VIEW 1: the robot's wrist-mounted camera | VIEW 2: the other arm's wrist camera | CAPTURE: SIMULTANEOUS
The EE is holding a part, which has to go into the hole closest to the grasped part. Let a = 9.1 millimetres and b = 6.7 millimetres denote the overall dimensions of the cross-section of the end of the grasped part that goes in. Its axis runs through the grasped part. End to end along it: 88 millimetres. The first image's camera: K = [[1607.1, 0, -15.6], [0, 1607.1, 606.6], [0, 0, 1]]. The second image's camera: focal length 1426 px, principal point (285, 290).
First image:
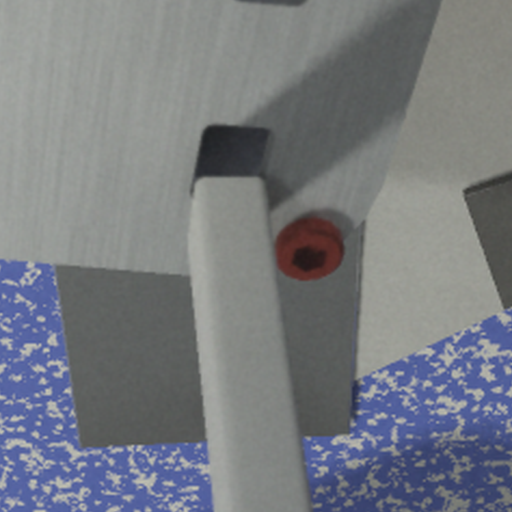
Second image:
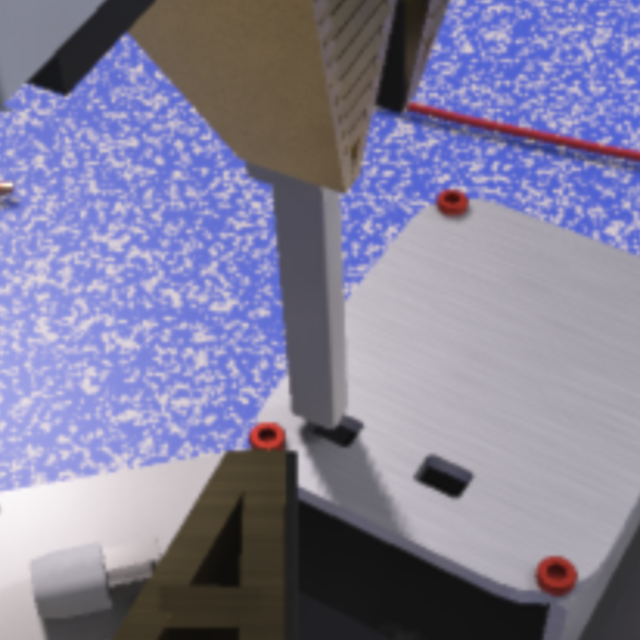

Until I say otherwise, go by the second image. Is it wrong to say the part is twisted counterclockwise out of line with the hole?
No
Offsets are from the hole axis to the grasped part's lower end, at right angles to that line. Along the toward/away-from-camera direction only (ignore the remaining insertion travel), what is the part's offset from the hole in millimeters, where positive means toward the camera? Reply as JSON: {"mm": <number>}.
{"mm": -2}
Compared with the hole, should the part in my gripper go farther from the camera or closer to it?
It should go closer to the camera.
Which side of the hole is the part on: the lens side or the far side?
the far side
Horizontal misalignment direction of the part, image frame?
left
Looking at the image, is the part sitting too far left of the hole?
Yes
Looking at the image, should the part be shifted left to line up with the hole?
No
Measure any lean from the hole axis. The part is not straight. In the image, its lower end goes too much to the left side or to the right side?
right
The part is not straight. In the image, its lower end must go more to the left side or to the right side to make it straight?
left
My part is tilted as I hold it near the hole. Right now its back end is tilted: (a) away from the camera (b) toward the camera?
b
